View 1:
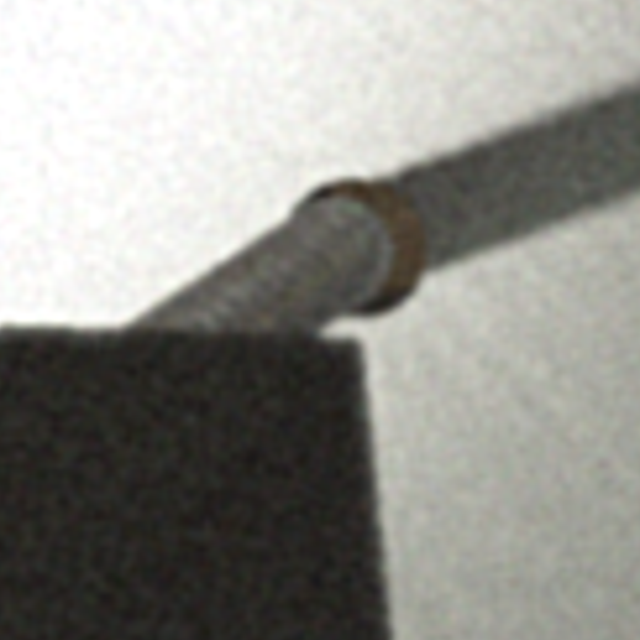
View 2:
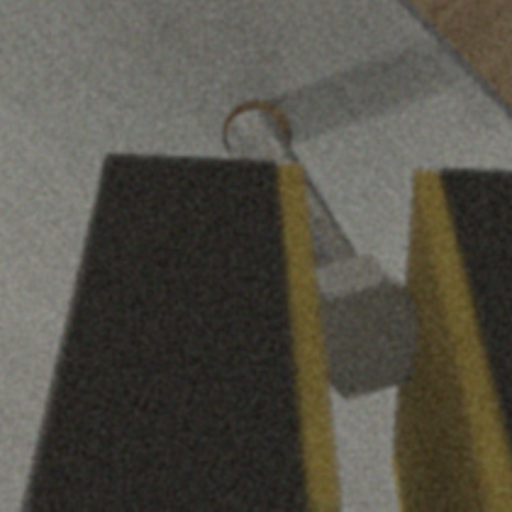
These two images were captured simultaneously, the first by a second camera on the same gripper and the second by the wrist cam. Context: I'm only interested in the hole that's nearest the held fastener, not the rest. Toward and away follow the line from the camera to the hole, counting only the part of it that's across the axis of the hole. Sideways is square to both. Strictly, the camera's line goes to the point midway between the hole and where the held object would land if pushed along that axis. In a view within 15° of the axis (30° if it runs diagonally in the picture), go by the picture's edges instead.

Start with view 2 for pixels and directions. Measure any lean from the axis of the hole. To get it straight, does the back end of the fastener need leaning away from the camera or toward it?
Away from the camera
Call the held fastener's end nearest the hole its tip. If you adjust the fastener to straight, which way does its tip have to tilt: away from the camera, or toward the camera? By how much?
Toward the camera, 3 degrees
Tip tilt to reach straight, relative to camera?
3° toward the camera.
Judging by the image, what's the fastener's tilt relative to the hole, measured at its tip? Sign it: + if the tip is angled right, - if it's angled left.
-8°
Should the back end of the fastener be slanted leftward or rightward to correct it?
It should be slanted leftward.
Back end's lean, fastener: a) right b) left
a
